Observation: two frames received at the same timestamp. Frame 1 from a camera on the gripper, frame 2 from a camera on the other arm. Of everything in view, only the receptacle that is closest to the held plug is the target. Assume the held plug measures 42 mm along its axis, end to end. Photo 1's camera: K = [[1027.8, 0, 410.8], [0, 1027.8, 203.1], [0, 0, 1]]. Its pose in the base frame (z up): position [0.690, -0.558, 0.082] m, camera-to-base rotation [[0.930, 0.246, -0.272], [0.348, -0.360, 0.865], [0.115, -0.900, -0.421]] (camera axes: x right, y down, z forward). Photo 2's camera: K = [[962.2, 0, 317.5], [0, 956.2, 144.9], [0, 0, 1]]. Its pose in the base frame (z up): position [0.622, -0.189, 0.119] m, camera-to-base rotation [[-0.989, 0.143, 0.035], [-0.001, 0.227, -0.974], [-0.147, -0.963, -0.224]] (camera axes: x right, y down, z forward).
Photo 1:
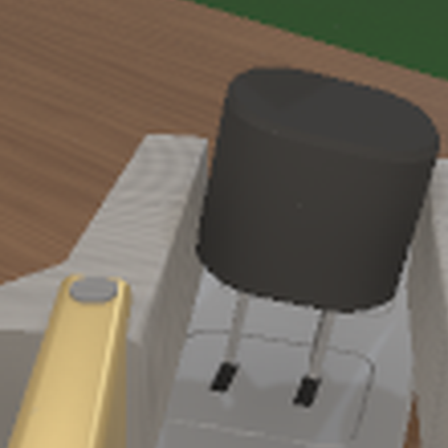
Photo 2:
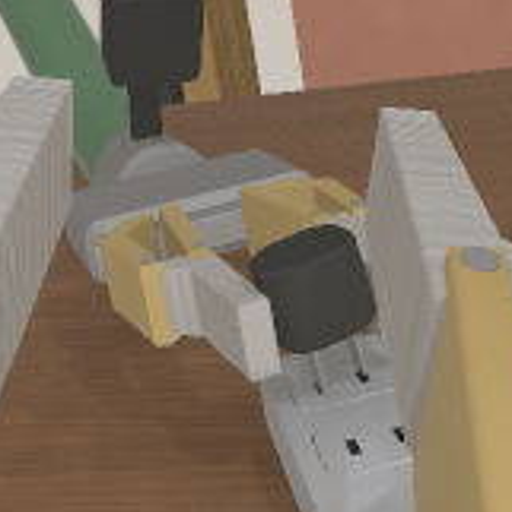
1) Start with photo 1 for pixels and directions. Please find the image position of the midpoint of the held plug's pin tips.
[272, 360]
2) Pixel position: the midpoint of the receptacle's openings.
[265, 383]
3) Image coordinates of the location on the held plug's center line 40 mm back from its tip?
[333, 121]
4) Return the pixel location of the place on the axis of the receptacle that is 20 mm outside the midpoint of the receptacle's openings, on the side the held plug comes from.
[273, 267]
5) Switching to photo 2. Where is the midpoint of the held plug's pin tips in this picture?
[343, 379]
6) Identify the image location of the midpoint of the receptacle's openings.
[341, 381]
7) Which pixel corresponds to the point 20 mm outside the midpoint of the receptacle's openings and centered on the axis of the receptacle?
[331, 317]
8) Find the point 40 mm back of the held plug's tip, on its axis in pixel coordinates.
[302, 254]
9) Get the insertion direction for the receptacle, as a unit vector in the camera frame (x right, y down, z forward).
[0.15, 0.96, 0.22]
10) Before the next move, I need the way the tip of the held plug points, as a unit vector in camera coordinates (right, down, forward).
[0.28, 0.92, 0.26]
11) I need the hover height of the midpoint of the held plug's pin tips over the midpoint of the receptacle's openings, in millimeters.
2 mm
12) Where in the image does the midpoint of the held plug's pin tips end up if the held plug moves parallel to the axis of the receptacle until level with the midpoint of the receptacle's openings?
[344, 386]
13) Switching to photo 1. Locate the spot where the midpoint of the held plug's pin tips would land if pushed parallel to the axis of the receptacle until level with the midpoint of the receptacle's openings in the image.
[271, 371]
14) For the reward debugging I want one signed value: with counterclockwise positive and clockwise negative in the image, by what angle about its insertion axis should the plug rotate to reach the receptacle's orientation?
-10°
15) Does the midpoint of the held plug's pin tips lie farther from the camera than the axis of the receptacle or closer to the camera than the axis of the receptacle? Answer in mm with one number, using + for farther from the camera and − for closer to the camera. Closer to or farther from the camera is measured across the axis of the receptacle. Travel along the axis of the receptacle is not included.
3
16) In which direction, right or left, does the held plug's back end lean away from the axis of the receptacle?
Right
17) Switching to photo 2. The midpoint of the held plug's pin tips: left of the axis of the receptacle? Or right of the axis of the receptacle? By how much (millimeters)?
Right, 1 mm
